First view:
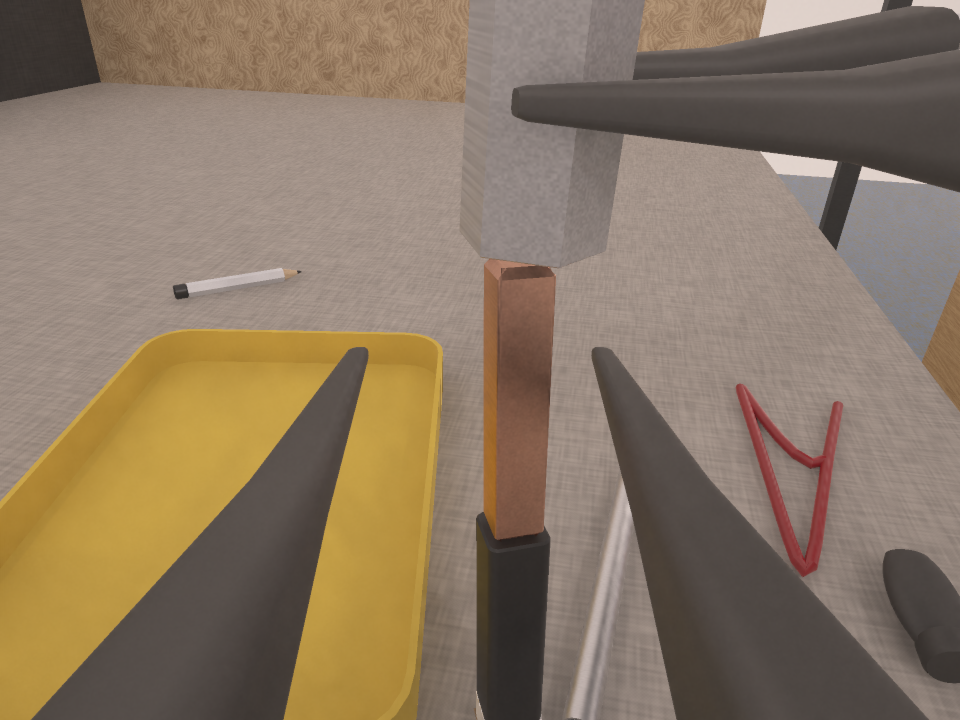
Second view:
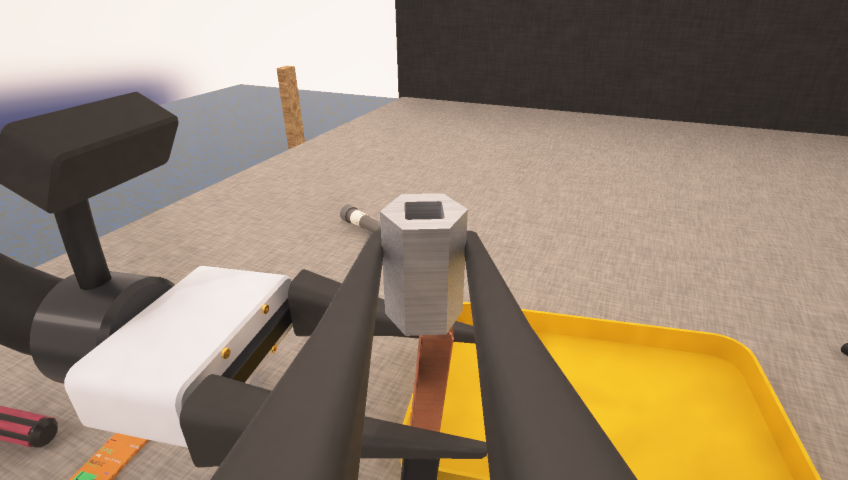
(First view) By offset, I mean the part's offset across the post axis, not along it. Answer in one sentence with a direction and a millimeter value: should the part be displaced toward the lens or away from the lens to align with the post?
It should be displaced 5.4 mm away from the lens.

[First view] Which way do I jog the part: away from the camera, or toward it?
away

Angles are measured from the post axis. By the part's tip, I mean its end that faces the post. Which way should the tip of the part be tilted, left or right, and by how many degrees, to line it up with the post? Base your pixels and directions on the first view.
Right, 4 degrees

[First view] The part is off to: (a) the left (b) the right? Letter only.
b

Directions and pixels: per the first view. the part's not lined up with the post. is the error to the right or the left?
to the right

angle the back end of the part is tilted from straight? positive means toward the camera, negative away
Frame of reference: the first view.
+4°

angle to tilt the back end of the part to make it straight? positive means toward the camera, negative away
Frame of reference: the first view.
-4°

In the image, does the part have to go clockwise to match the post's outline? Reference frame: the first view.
Yes.
